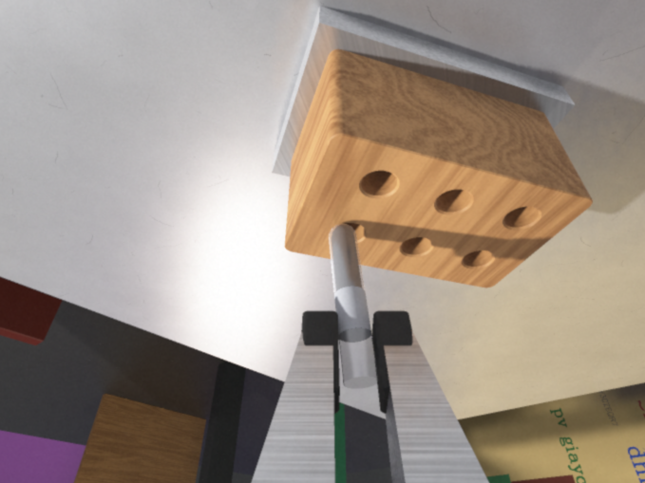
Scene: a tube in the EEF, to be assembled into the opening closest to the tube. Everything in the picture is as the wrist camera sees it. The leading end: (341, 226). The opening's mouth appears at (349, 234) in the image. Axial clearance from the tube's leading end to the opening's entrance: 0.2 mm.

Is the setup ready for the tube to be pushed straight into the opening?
Not yet. Tilt the tube's back end 4° left, pivoting on its leading end. Move the tube 3 mm right and 4 mm away from the camera. Then guide it straight in.
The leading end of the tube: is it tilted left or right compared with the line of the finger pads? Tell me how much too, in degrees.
4° left
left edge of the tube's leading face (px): (335, 227)
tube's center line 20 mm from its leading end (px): (348, 280)
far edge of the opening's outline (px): (349, 243)
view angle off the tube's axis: 52°
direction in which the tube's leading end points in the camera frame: [-0.08, -0.76, 0.65]
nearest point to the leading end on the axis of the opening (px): (349, 234)
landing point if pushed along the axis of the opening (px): (341, 226)
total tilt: 4°
